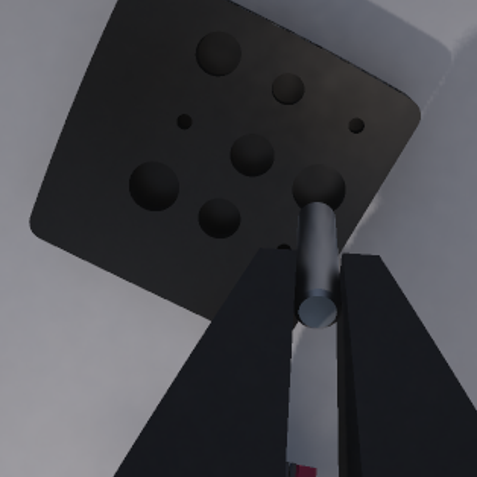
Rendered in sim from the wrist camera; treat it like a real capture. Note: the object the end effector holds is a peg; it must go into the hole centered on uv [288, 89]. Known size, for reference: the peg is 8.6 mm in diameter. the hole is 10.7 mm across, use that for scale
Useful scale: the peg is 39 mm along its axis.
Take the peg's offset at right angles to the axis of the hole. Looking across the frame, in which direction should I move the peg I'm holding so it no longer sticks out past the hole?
To the left.
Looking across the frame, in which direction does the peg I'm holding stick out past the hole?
To the right.
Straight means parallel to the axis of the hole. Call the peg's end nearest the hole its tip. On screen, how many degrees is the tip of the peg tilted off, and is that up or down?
6°, up
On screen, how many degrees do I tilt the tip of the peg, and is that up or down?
6°, down
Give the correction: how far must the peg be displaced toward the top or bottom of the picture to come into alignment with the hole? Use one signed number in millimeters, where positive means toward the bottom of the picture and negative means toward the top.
-20.9 mm
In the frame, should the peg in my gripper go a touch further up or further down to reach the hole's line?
up
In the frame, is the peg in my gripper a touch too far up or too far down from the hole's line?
down
